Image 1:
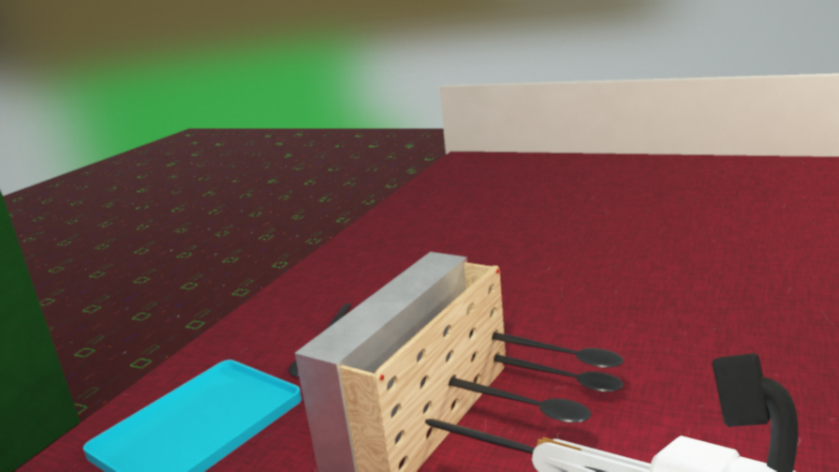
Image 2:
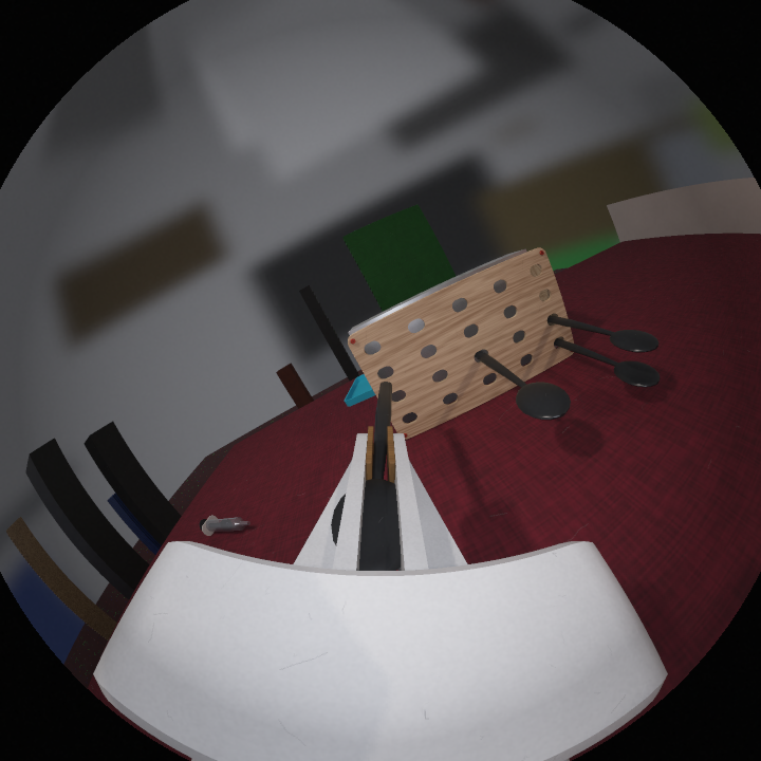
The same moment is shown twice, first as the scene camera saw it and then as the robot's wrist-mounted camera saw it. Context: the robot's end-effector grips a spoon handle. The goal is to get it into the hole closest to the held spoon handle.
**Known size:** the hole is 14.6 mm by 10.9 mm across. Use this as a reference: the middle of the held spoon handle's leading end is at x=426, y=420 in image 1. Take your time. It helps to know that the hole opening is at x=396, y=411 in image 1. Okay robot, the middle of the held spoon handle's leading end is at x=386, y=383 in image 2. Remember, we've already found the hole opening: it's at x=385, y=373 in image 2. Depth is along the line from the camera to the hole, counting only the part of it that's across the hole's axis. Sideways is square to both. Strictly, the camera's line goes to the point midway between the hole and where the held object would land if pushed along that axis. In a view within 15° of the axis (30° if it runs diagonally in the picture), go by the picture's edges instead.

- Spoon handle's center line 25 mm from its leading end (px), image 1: x=455, y=429
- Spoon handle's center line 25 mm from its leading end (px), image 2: x=385, y=395
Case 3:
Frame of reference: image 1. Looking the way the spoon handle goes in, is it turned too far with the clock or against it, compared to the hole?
With it
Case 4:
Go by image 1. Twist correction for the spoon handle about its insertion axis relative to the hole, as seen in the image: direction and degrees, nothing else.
counterclockwise 27°
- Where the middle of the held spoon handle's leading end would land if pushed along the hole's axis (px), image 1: x=396, y=411
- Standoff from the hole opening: 27.1 mm
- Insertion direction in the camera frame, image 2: [0.01, -0.31, 0.95]
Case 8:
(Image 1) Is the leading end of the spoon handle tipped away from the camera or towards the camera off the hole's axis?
Away
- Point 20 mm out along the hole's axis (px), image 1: x=418, y=418
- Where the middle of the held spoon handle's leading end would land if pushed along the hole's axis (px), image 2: x=385, y=373
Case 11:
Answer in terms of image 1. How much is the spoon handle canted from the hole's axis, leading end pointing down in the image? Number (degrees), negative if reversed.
1
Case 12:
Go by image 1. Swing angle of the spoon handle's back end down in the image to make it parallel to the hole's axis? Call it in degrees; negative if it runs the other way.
1
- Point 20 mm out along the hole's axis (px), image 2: x=385, y=380
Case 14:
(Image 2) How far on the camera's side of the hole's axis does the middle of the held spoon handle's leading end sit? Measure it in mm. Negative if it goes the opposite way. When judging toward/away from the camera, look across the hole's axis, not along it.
-0.3
